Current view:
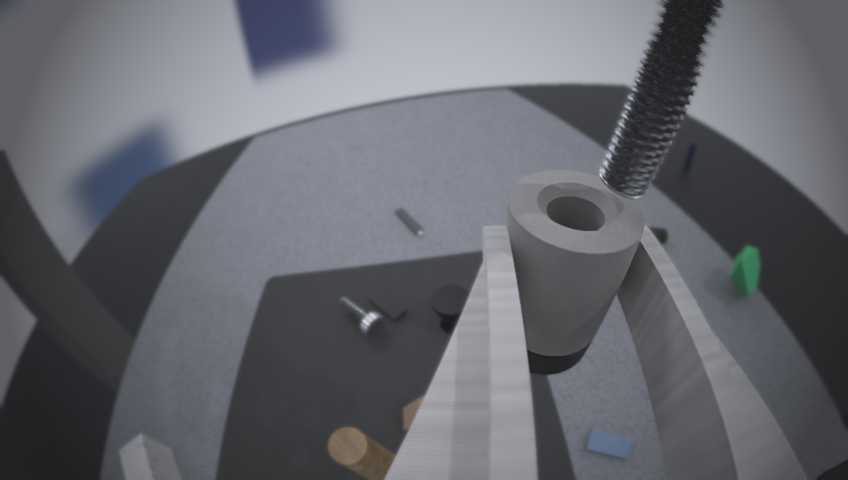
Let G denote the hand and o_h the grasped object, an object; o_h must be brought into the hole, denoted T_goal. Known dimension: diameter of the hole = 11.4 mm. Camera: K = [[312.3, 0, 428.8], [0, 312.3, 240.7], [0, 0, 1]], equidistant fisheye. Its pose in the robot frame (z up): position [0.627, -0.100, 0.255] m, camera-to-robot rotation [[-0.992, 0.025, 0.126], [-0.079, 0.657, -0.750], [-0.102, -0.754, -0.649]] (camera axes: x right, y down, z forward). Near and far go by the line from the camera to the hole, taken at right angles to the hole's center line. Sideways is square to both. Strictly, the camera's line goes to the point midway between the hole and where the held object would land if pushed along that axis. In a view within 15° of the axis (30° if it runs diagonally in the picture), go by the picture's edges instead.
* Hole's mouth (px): (577, 204)
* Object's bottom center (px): (621, 182)
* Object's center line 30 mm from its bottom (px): (684, 22)
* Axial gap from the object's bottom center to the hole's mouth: 5 mm
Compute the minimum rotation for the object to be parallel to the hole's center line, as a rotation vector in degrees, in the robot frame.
[9, 8, 0]
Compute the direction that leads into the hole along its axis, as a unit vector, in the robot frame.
[-0.01, 0.00, -1.00]
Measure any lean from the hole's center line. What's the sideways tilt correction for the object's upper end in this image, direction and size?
Left, 11°
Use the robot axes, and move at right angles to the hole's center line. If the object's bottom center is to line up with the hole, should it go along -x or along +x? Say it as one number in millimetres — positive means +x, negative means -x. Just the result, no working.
8
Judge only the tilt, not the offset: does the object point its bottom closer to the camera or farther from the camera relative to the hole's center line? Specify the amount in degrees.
Farther, 4°
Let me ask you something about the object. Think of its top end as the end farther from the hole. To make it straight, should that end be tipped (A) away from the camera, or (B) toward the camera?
A
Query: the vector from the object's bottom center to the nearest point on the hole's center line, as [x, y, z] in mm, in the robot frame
[8.0, 0.0, 0.0]
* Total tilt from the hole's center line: 12°
